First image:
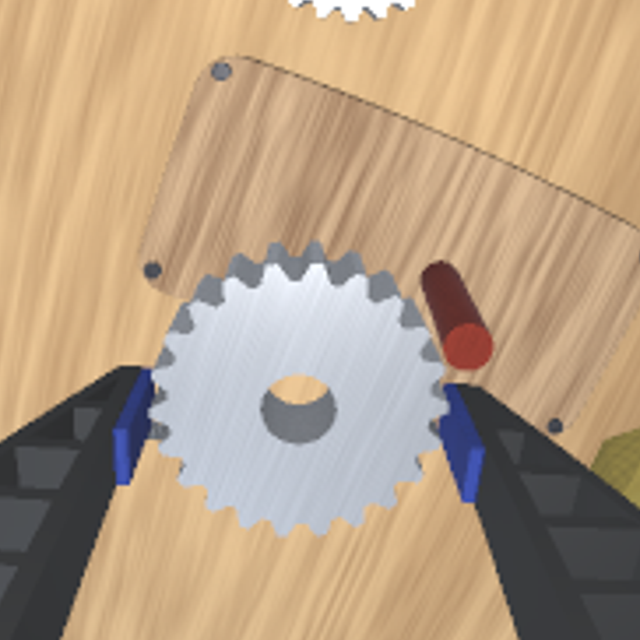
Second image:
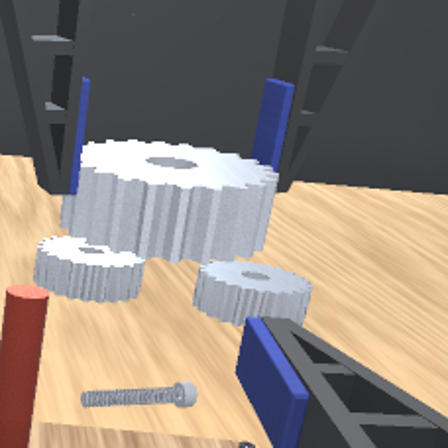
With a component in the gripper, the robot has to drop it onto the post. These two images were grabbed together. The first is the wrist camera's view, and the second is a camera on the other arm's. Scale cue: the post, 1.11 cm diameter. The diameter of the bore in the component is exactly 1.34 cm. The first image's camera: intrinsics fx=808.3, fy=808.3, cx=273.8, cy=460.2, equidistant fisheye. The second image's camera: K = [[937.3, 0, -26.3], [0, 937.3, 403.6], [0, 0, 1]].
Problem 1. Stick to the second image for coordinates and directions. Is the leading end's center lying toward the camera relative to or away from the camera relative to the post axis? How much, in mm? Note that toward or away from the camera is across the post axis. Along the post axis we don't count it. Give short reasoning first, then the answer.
The second image: leading end at (160, 231), post at (27, 291)
The first image: leading end at (298, 373), post at (468, 348)
Let g be the gap along the axis, d the offset away from the second image's camera, and s the offset to the right in the second image
s ≈ 31.3 mm
In the second image it looks 19.7 mm out along the axis: 0.95 g + 0.3 d - 0.02 s = 19.7
In the first image it looks -32.4 mm across the axis (right is positive): -0.82 d - 0.58 s = -32.4
Solving: g = 15.9 mm, d = 17.4 mm
Answer: Away, 17.4 mm

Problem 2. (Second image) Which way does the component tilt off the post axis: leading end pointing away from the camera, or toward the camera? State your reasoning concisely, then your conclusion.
If it were straight, the component would be seen about 77° from end-on
It's seen about 75° from end-on
Its back end leans 77 - 75 = 2° toward the camera, so its leading end points away from the camera
Answer: Away

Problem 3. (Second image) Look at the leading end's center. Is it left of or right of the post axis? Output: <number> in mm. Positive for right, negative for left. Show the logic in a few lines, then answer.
Leading end at (160, 231), post at (27, 291)
Gap along the axis ≈ 15.8 mm
Pushed straight on, it lands at (149, 288)
Its miss has a component of 120.0 px right
Scale that way ≈ 3.83 px/mm
Offset = 120.0 / 3.83 = 31.3 mm
Answer: 31.3

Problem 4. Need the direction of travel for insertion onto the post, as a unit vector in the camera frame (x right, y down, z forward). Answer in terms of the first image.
[0.07, -0.49, 0.87]

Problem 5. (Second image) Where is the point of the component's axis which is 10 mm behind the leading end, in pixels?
(166, 193)

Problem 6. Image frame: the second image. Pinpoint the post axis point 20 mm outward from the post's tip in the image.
(37, 213)

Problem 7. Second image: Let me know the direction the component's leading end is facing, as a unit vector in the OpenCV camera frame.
[-0.06, 0.89, 0.45]

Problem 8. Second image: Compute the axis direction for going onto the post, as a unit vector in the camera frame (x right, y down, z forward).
[-0.10, 0.90, 0.42]

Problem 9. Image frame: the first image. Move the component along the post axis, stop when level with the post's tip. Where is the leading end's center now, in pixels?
(301, 344)
